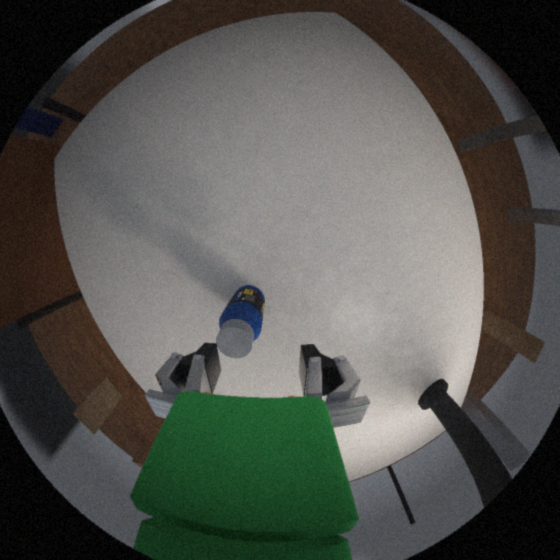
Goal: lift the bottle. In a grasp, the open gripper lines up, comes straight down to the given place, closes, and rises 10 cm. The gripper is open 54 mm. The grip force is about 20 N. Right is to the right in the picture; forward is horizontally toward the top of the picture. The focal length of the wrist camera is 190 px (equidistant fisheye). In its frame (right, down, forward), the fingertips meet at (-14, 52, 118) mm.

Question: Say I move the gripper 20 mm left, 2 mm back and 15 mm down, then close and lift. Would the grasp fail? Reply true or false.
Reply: true
